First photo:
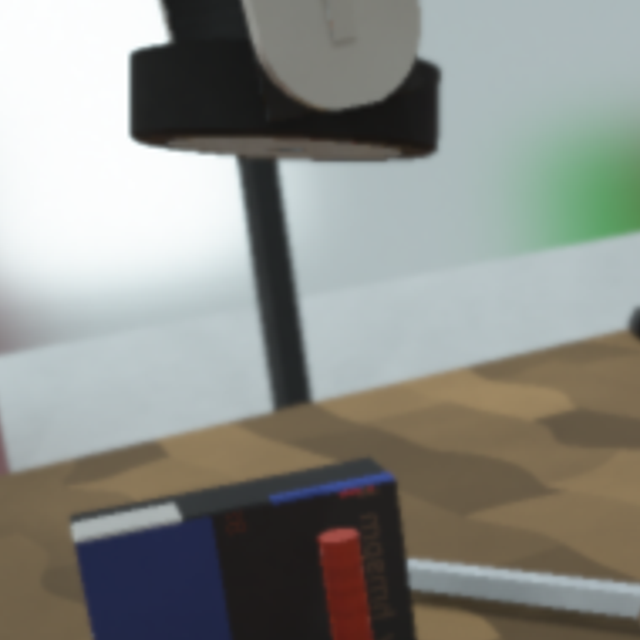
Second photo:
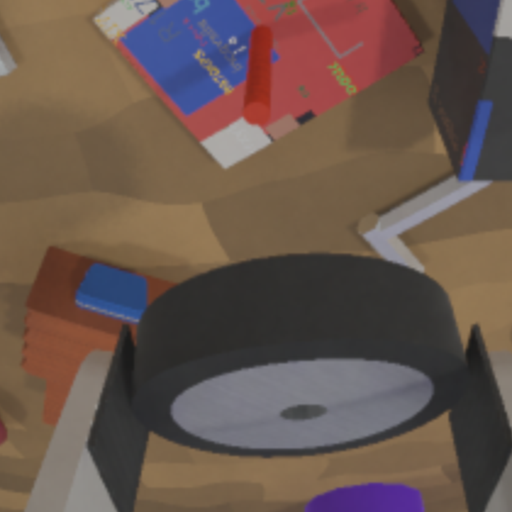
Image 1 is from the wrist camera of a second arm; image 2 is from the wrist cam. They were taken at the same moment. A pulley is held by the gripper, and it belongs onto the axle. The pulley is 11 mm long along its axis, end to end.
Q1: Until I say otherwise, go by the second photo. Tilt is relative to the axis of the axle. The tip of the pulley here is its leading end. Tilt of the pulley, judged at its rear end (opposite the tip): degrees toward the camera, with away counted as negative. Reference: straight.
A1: -10°
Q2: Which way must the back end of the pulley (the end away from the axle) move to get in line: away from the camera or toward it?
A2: Toward it
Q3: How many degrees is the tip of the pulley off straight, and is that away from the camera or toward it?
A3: 10°, toward the camera
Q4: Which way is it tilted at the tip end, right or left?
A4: left
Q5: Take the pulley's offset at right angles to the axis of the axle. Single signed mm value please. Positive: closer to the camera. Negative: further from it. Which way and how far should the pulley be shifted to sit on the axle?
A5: 1.8
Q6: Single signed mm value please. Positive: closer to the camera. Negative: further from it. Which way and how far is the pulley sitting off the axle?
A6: -1.8
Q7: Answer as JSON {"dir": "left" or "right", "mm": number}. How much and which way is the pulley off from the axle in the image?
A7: {"dir": "right", "mm": 6.9}
